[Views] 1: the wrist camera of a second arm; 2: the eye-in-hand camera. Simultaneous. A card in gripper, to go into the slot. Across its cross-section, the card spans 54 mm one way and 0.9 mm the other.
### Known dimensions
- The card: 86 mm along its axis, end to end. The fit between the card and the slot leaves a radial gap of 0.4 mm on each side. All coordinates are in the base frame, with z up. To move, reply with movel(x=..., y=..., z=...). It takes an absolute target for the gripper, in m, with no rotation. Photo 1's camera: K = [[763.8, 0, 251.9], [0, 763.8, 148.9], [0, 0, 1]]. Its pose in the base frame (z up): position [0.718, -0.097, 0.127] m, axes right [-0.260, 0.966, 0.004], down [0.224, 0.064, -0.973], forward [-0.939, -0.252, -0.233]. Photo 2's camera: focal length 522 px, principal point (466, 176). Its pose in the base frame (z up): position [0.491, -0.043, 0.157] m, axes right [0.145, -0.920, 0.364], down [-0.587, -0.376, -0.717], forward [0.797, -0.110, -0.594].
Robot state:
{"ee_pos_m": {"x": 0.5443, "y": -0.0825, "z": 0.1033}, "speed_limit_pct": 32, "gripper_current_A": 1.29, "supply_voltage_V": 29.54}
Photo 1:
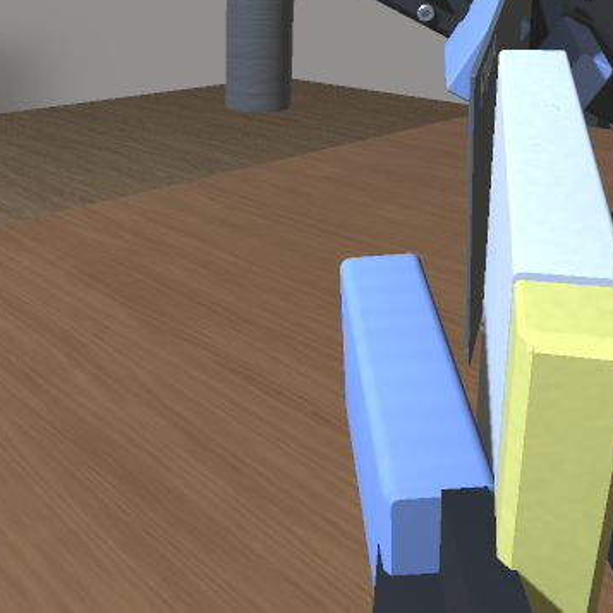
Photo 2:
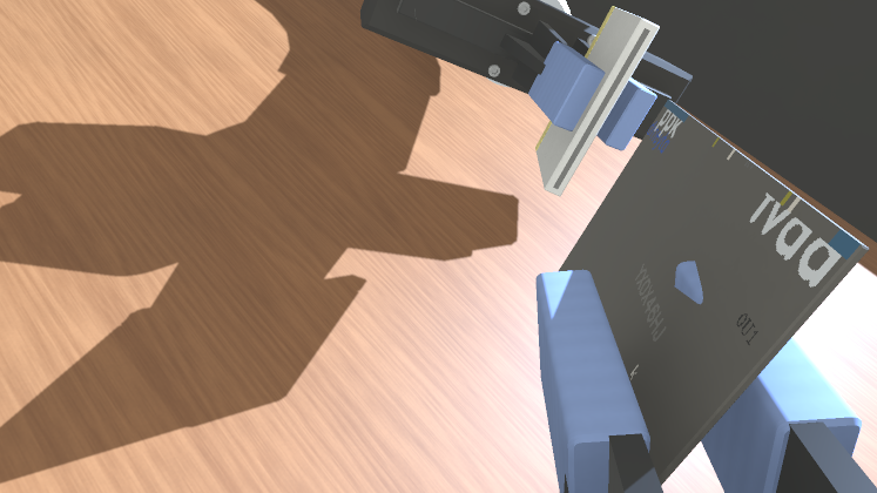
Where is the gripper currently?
{"x": 0.5443, "y": -0.0825, "z": 0.1033}
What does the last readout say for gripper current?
1.29 A
